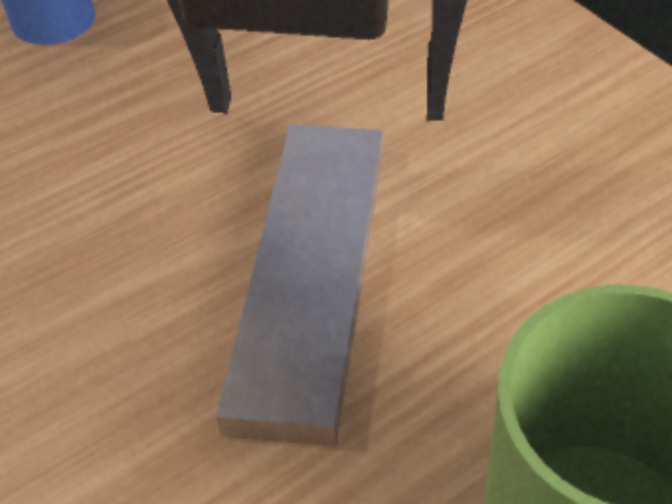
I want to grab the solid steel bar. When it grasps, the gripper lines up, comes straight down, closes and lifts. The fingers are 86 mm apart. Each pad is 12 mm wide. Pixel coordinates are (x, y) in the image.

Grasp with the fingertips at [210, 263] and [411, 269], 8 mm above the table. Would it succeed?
Yes
